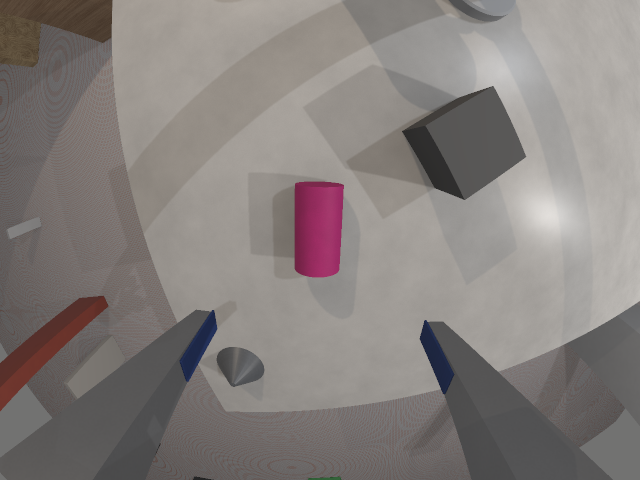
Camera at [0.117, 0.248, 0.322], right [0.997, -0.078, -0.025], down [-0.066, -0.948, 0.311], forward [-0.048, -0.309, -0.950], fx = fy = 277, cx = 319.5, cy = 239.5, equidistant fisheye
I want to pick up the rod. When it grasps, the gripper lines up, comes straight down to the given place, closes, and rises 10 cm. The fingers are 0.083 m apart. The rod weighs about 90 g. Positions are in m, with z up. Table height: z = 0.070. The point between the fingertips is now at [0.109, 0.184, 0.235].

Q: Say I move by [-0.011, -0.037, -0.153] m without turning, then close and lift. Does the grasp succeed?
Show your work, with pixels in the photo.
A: Open fingertips: [271, 261] and [358, 265]
Their height above the table: 0.012 m
Way in: clear.
The fingers overlap it by 0.029 m from their tips.
Width at the pads: 0.040 m
Once gripped, the pads press on it head-on.
Weight: about 90 g
Center of mass: [318, 227], 0.037 m horizontally from the middle of where it's gripped
The pads can hold that.
Answer: Yes.

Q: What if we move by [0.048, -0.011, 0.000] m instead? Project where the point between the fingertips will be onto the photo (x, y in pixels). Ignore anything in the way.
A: [435, 338]

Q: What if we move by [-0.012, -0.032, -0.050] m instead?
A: [305, 322]

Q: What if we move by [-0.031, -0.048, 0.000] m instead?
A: [263, 403]

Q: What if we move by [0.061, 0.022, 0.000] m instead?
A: [475, 264]

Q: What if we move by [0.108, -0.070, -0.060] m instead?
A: [472, 339]

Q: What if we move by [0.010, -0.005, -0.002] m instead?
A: [344, 333]

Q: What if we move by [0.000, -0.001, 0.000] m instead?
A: [319, 331]

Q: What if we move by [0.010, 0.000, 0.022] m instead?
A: [349, 367]
